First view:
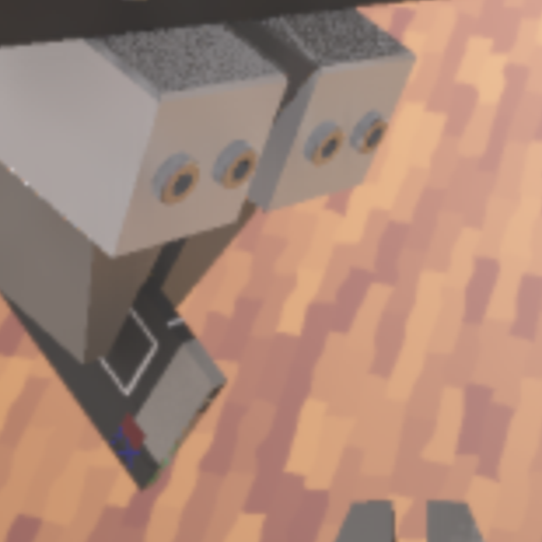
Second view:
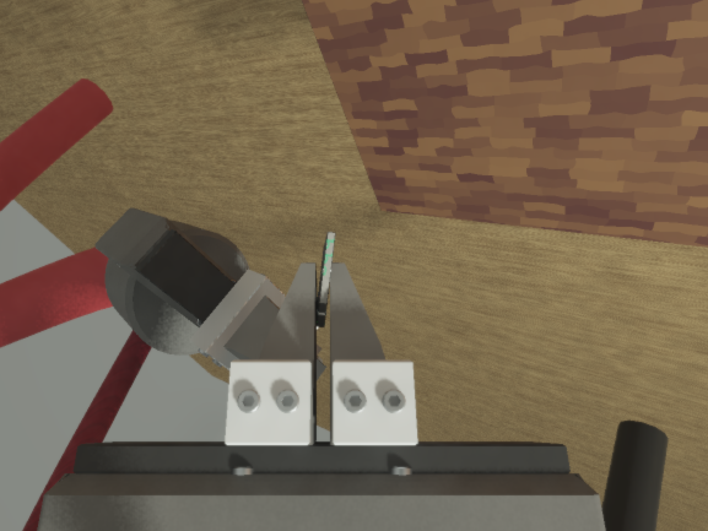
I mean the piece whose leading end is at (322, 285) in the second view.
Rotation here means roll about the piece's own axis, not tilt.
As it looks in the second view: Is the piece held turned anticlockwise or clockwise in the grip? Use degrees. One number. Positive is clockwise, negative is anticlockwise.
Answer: +6.7
